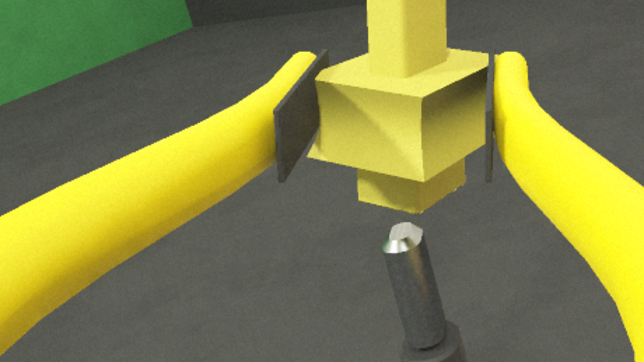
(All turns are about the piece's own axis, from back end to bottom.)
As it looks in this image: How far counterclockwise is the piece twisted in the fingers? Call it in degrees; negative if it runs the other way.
-28

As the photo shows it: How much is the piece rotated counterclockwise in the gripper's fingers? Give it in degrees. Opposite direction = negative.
-28

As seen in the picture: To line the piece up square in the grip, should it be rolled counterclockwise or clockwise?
Counterclockwise

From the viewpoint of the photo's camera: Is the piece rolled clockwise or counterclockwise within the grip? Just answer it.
Clockwise
